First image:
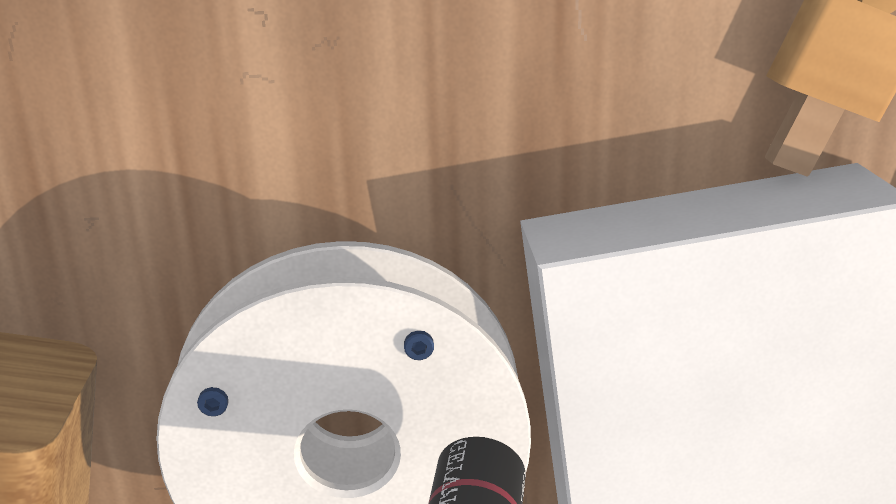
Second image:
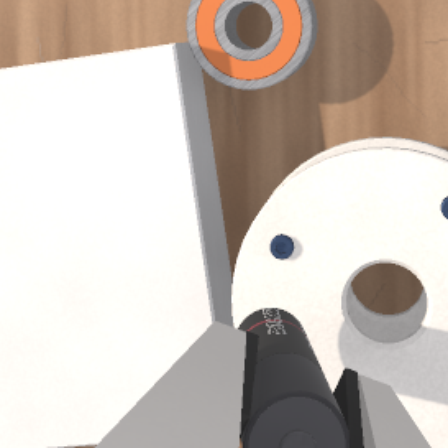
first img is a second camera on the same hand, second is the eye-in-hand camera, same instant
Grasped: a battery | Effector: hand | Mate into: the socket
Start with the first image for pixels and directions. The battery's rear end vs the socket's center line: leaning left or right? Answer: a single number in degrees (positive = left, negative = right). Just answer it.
13

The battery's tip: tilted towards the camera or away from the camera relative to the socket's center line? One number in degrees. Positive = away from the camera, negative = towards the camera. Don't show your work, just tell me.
-7

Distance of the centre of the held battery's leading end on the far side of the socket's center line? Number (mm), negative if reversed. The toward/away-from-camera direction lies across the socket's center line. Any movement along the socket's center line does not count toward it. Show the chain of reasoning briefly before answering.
The first image: tip at (481, 468), socket at (347, 454)
The second image: tip at (270, 345), socket at (386, 304)
Let g be the gap along the axis, d the offset away from the first image's camera, and s the offset to the right in the first image
s ≈ 22.2 mm
In the first image it looks 1.6 mm out along the axis: 0.58 g + 0.81 d - 0.09 s = 1.6
In the second image it looks 8.7 mm out along the axis: 0.32 g - 0.95 d + 0.03 s = 8.7
Solving: g = 12.3 mm, d = -4.3 mm
Answer: -4.3

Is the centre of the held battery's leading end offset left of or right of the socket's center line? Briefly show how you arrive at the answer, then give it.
Tip at (481, 468), socket at (347, 454)
Gap along the axis ≈ 12.2 mm
Pushed straight in, it lands at (474, 426)
Its miss has a component of 128.2 px right
Scale that way ≈ 5.76 px/mm
Offset = 128.2 / 5.76 = 22.3 mm
Answer: Right
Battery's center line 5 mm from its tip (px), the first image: (477, 491)
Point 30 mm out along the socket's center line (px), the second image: (385, 366)
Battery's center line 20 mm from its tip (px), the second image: (278, 377)
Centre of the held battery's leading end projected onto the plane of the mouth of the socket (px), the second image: (278, 322)

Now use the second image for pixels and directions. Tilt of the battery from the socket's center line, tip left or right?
Left

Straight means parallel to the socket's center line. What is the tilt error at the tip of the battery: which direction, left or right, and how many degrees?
Left, 11°
